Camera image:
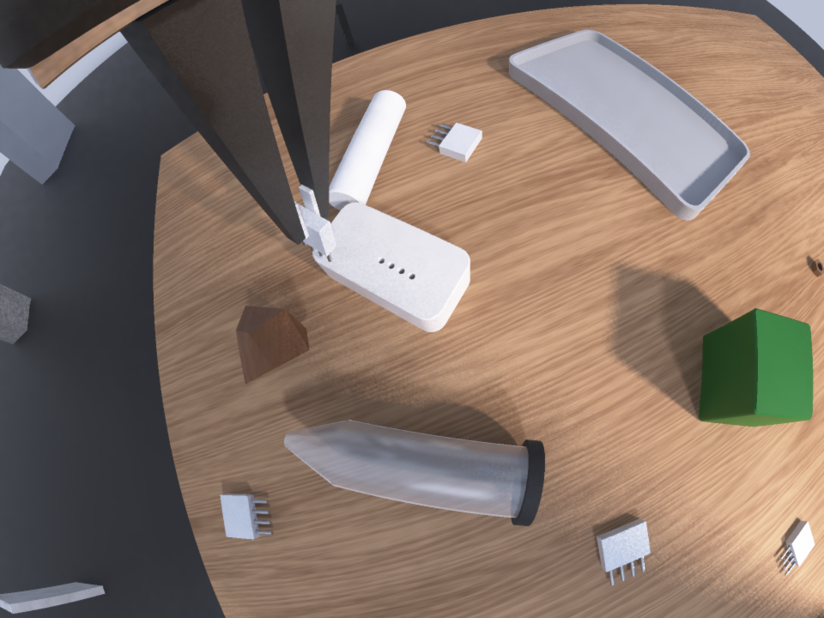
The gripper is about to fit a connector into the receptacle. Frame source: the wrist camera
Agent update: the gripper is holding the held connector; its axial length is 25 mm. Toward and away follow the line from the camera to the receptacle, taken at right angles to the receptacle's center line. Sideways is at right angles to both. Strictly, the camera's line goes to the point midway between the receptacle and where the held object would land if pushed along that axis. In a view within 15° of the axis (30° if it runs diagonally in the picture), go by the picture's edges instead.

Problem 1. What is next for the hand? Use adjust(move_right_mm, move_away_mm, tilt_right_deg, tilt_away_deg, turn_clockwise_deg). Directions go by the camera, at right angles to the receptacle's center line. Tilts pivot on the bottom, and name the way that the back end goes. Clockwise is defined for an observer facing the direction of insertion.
adjust(24.2, -25.1, -11, 0, -2)
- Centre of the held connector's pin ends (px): (317, 251)
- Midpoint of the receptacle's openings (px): (396, 268)
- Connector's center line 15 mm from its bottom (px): (309, 231)
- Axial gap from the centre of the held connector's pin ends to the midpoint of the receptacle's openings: 5.2 mm
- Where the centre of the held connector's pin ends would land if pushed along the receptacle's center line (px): (321, 257)
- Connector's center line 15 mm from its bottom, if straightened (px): (303, 234)
